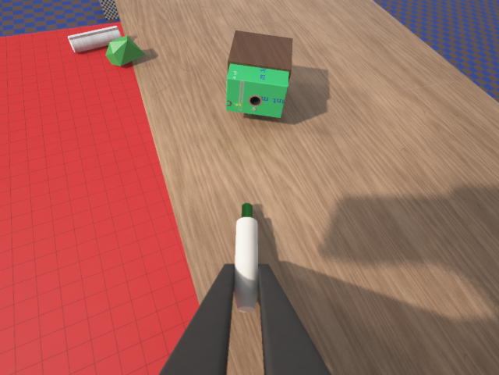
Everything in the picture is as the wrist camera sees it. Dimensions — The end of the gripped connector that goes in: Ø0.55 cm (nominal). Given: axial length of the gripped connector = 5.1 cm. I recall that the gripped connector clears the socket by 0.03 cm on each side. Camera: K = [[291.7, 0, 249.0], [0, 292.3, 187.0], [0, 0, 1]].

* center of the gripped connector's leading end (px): (247, 205)
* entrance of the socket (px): (255, 100)
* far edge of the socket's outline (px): (254, 105)
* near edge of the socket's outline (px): (255, 96)
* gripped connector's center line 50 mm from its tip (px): (246, 306)
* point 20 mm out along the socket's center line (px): (251, 125)
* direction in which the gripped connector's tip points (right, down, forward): [0.00, -0.74, 0.67]
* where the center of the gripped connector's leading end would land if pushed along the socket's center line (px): (257, 123)
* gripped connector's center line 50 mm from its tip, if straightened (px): (234, 310)
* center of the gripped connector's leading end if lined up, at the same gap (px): (243, 185)

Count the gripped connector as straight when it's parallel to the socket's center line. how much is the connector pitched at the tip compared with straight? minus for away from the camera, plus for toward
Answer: -7.5°

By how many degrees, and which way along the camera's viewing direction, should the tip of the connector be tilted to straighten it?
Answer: 7.5° toward the camera

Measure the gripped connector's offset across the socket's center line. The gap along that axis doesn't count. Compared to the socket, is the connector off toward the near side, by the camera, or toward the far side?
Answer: Toward the far side, 17 mm.

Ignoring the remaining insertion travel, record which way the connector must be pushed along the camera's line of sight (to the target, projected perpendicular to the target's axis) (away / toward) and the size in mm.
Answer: Toward, 17 mm

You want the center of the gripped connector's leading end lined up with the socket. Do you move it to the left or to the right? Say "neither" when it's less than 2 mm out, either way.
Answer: left
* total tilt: 8.9°
